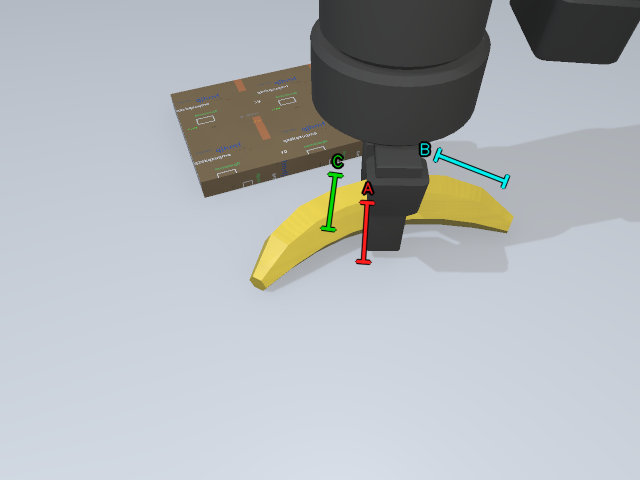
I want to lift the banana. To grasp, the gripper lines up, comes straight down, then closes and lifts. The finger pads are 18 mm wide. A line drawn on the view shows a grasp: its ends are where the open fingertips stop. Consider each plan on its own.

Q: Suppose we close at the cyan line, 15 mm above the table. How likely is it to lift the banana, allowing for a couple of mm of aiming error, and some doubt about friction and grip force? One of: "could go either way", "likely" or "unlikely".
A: unlikely

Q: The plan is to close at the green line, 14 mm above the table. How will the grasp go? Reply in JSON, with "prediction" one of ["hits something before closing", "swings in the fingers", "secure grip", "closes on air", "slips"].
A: {"prediction": "hits something before closing"}
